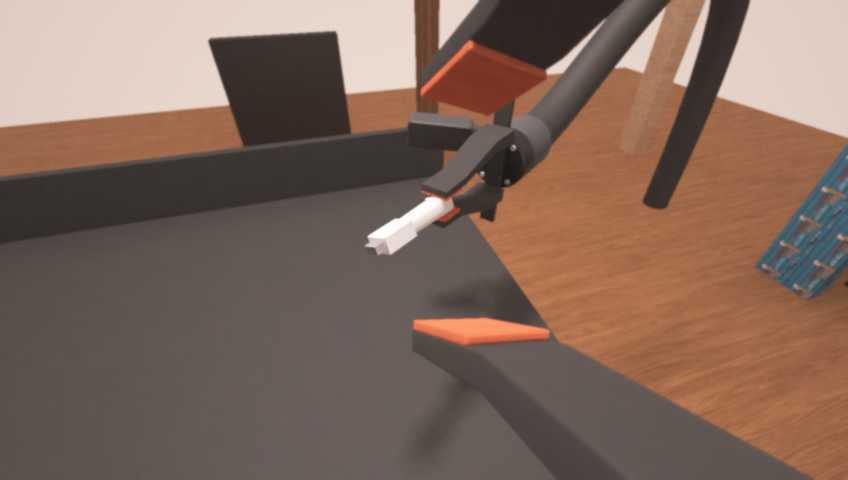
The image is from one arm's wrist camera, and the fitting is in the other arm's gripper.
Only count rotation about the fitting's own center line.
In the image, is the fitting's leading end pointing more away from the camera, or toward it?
toward
